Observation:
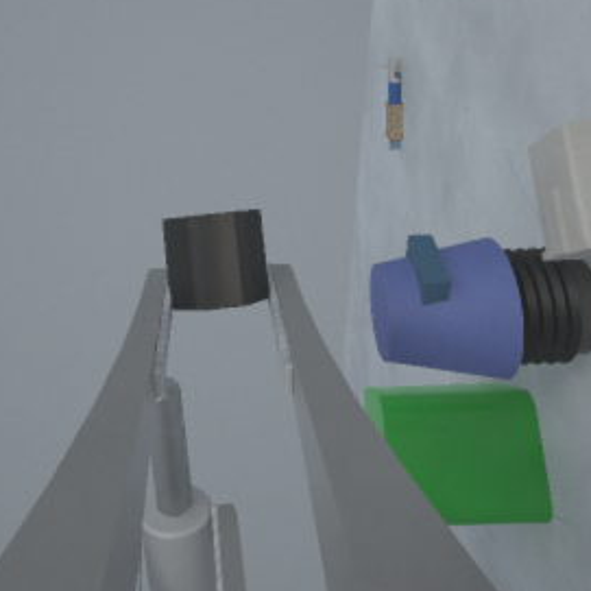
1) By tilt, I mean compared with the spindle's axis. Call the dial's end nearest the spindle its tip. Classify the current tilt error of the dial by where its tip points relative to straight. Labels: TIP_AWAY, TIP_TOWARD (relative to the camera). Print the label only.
TIP_TOWARD

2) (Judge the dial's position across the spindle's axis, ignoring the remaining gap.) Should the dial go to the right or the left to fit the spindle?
It should go to the left.

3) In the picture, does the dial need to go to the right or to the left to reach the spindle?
It needs to go to the left.

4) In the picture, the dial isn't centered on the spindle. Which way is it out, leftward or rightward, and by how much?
Rightward, 12.6 mm

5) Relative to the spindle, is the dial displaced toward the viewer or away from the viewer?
Toward the viewer
